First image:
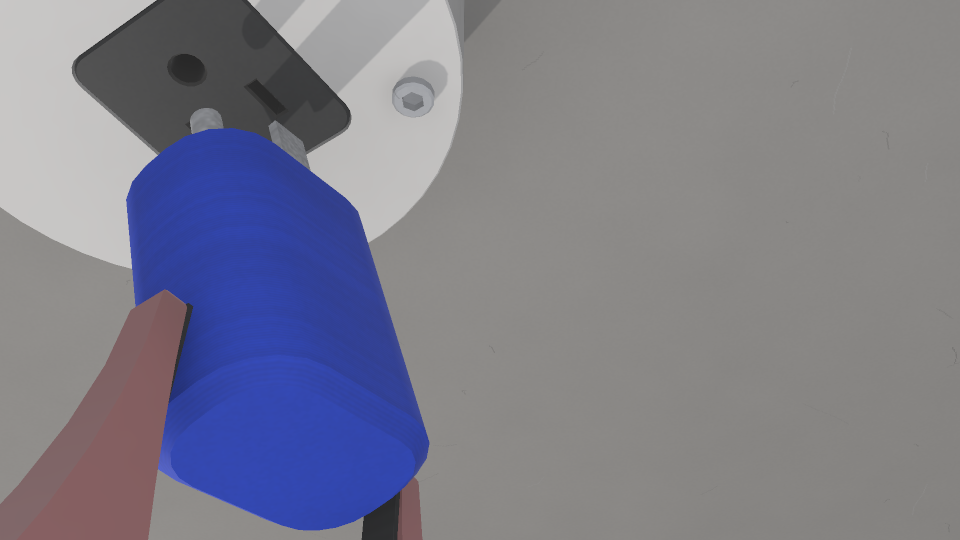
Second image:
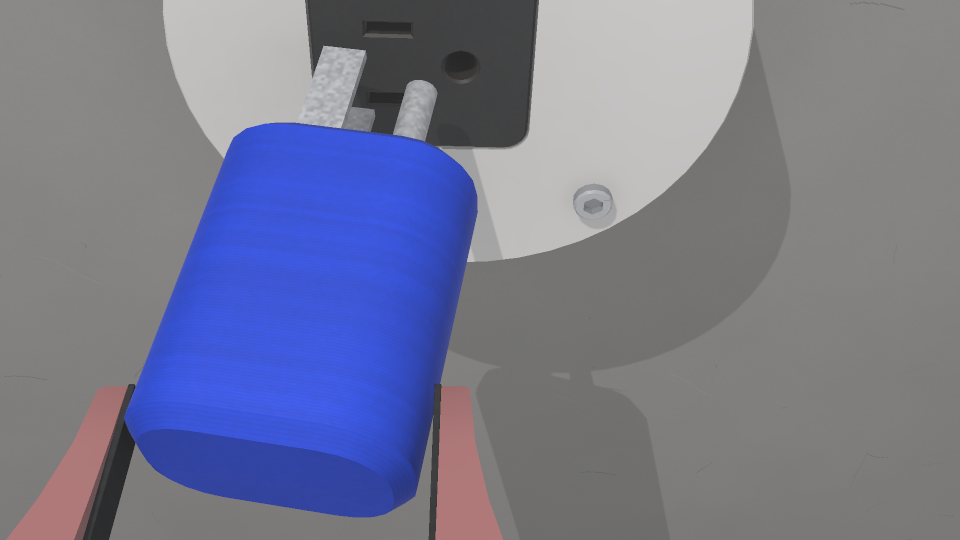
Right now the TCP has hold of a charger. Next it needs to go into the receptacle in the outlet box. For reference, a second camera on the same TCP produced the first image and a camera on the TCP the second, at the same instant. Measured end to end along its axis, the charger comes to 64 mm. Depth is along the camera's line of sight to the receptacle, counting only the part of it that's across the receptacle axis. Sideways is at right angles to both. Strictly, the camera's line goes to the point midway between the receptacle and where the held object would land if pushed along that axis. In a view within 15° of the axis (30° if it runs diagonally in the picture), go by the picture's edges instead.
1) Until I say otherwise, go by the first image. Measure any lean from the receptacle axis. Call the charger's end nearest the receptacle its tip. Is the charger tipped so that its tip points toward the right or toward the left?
Its tip points toward the left.
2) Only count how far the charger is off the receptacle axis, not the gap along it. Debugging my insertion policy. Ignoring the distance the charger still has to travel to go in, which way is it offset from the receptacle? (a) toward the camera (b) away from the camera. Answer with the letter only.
b
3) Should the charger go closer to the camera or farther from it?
Closer
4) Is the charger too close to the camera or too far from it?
Too far
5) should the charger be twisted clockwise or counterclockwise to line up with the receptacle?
clockwise
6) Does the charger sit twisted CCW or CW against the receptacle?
It sits twisted 2° CCW.
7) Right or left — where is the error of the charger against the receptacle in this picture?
Right
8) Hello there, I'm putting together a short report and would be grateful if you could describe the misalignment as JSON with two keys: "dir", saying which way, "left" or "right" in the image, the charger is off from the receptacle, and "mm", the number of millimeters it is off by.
{"dir": "right", "mm": 4.6}
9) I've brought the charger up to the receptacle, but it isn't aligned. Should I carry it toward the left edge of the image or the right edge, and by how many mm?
The left edge, 4.6 mm
